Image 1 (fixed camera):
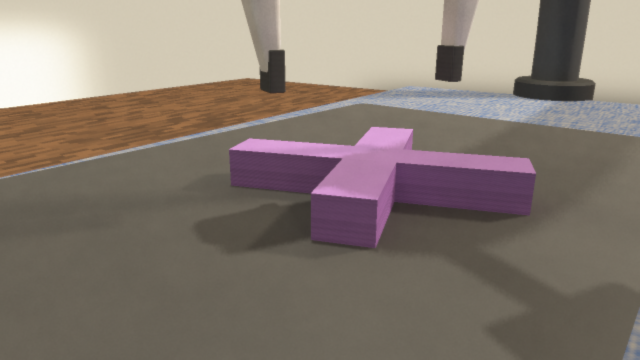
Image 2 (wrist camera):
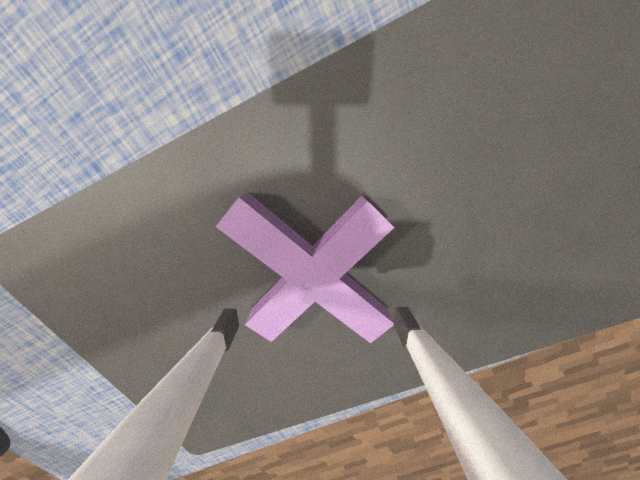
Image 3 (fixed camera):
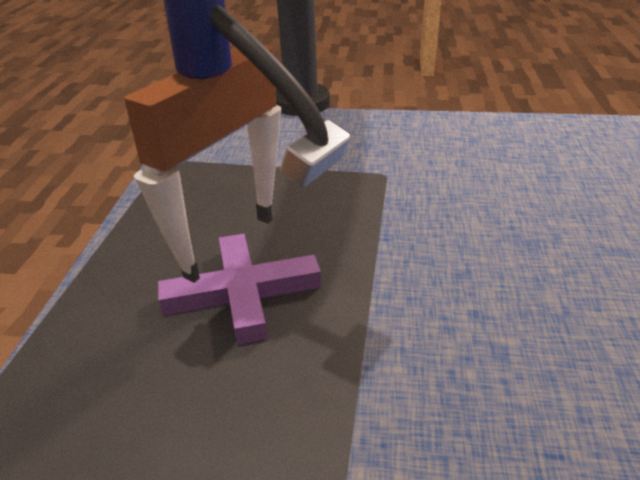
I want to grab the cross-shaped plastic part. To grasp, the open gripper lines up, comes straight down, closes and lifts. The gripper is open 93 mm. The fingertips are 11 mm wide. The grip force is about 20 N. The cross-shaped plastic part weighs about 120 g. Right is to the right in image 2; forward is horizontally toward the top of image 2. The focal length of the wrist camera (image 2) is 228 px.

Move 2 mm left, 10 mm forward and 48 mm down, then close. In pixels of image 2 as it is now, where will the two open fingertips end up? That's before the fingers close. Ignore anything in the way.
[253, 265] and [373, 264]

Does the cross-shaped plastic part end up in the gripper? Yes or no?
Yes
